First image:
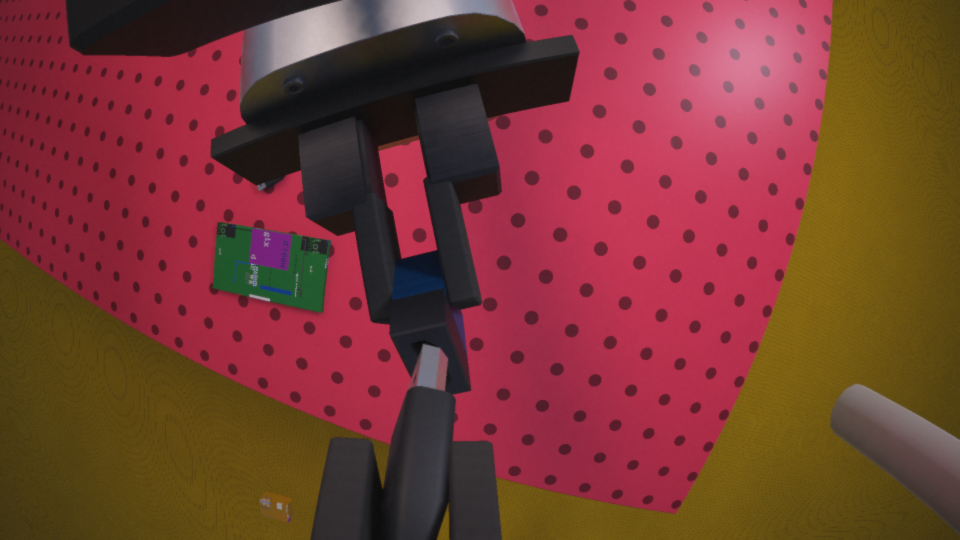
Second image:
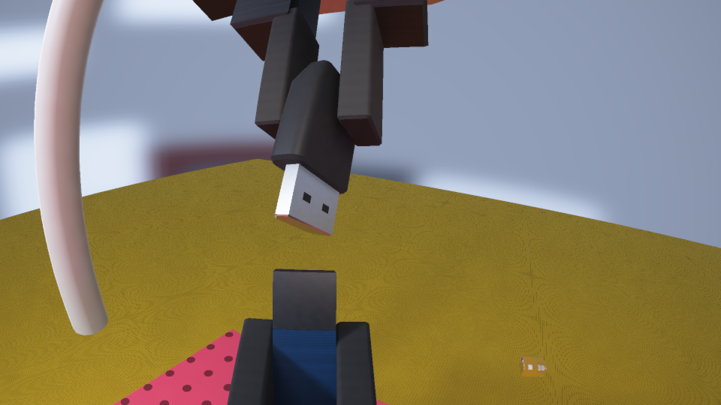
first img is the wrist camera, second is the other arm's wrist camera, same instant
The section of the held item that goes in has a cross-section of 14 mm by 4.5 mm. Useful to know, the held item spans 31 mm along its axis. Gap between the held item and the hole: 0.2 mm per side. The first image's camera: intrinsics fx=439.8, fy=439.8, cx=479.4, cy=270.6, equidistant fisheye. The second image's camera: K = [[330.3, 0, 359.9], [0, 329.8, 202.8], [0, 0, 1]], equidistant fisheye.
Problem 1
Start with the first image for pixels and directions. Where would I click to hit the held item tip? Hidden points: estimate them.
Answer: [427, 371]
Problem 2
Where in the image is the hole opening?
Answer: [433, 366]
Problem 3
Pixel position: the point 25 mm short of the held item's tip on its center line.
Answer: [409, 515]
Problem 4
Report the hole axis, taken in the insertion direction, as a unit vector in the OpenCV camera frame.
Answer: [-0.10, -0.58, 0.81]
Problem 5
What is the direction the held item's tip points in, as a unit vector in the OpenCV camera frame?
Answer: [0.03, -0.64, 0.77]
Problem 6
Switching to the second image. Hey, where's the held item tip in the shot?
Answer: [301, 226]
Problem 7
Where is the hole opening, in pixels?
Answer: [308, 270]
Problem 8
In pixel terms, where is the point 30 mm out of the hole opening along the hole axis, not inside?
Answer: [314, 127]
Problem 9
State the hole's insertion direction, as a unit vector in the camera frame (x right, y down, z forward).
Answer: [0.00, 0.98, -0.22]
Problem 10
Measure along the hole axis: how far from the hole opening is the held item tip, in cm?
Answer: 0.8 cm
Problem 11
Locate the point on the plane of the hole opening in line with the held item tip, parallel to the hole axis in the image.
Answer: [300, 269]
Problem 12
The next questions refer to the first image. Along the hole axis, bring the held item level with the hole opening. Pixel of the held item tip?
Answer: [427, 340]
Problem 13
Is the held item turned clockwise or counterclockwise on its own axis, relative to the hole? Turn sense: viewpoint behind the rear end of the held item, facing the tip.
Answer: Clockwise
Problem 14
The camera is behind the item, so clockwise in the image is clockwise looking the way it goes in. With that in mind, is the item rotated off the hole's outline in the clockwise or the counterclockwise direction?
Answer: It's rotated off in the clockwise direction.
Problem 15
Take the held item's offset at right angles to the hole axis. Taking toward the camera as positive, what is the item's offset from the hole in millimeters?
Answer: 7 mm
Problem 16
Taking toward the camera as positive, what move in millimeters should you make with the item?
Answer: -7 mm
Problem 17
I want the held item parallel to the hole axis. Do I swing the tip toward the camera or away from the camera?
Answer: Away
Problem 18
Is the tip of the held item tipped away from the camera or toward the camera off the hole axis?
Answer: Toward
